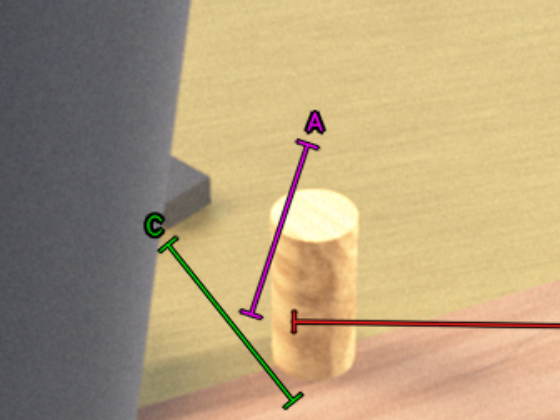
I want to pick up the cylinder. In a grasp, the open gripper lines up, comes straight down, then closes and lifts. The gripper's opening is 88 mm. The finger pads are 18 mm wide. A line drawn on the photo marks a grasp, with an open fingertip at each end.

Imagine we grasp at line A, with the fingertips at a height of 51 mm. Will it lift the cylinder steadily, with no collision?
Yes
